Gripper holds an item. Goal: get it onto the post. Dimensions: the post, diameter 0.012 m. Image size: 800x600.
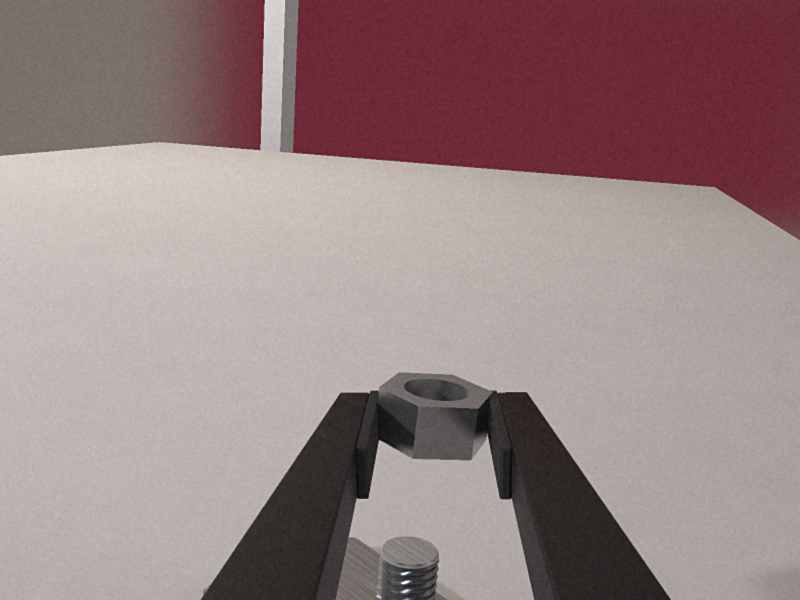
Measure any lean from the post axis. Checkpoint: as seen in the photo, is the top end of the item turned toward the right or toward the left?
right
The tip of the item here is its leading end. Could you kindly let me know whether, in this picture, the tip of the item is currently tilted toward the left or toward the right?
The tip is tilted toward the left.
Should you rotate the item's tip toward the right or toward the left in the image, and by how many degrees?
Toward the right, 2°
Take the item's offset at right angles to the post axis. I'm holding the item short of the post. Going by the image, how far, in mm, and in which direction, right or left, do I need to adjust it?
2.4 mm, left
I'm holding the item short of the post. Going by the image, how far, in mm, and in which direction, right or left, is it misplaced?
2.4 mm, right
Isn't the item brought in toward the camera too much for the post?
No
